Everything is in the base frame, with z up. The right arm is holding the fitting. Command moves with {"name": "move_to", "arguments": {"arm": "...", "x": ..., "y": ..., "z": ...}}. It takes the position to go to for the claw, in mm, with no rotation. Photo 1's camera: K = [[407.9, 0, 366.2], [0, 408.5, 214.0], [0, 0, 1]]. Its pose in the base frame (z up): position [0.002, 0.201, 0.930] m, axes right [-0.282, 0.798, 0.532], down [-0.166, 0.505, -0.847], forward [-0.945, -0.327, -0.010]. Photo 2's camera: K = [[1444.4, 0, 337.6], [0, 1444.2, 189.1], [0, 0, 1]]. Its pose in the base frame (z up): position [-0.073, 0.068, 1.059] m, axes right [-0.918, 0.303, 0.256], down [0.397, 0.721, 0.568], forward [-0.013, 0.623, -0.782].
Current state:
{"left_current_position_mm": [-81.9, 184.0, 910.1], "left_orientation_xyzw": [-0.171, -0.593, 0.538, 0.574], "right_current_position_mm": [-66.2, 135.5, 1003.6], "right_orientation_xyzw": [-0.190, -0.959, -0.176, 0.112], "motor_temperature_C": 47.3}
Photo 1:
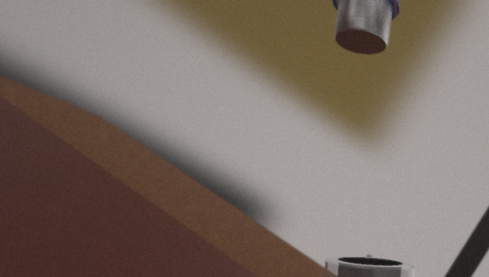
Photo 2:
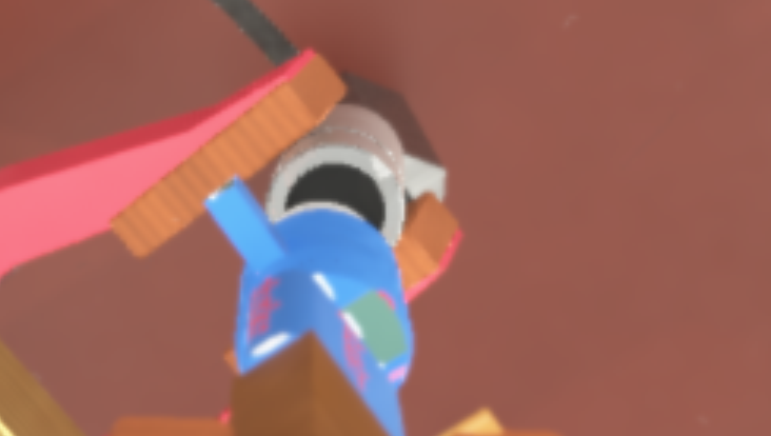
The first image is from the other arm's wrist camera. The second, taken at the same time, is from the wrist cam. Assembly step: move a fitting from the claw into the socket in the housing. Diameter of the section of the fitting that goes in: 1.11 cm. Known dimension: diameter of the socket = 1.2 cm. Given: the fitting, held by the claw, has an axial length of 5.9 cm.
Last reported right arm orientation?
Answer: [-0.190, -0.959, -0.176, 0.112]
